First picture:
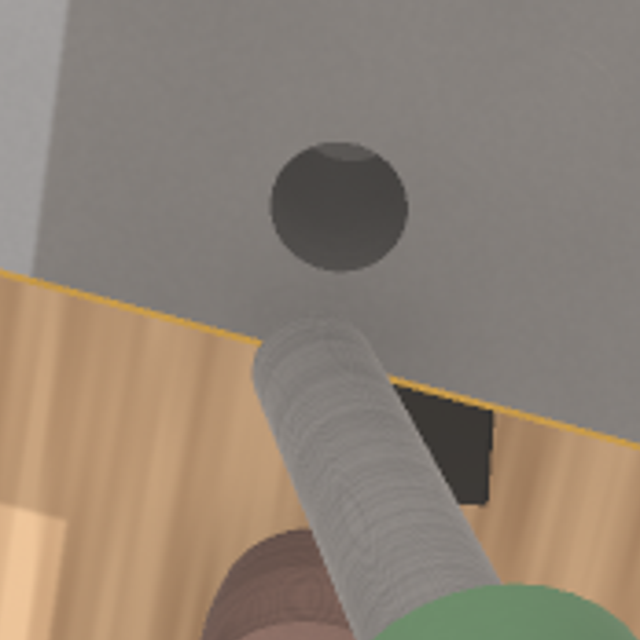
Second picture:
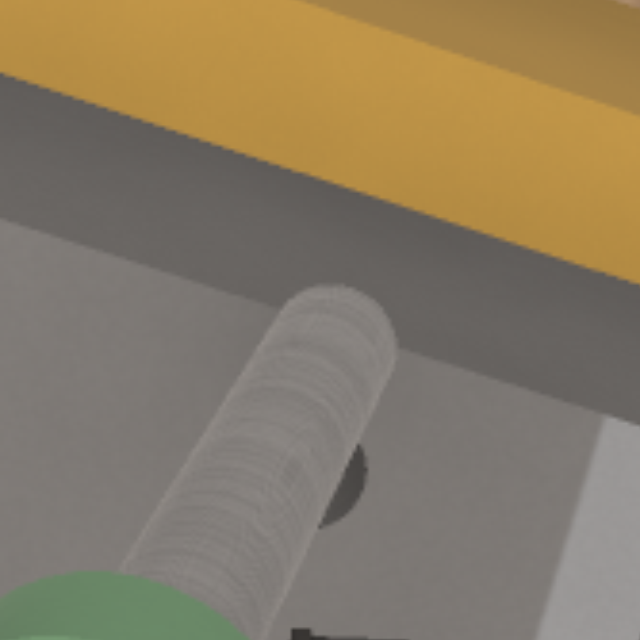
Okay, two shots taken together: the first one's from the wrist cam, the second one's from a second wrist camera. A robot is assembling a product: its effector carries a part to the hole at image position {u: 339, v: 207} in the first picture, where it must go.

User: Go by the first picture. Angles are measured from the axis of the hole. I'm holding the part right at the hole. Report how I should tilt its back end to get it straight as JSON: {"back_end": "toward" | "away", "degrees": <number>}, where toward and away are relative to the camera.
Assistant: {"back_end": "away", "degrees": 2}
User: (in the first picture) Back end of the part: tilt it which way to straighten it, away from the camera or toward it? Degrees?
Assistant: Away from the camera, 2°
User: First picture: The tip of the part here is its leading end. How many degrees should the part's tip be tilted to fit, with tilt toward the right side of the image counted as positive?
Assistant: 12°
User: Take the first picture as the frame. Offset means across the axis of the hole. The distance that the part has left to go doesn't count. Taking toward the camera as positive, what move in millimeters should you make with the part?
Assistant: 13 mm
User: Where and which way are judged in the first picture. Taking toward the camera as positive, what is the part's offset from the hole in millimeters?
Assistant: -13 mm
